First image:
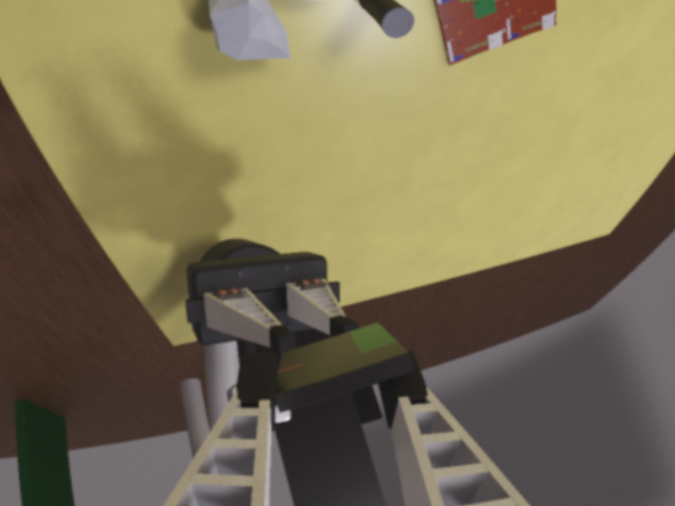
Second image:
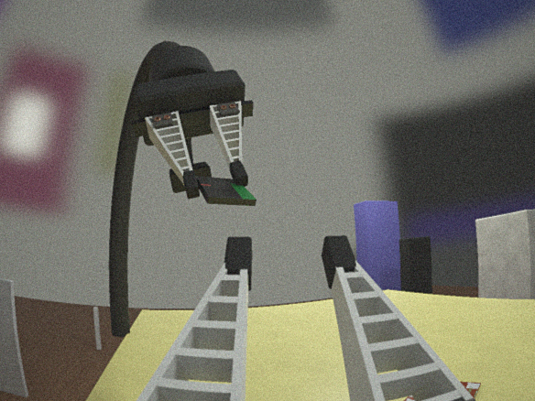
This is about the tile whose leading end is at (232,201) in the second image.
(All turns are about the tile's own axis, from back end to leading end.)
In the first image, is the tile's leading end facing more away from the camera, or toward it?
Away
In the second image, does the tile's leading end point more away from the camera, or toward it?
Toward
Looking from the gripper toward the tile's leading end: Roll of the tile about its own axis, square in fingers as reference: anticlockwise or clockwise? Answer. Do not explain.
Anticlockwise
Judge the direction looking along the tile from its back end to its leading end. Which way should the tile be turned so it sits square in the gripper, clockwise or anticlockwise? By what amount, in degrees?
Clockwise, 18 deg
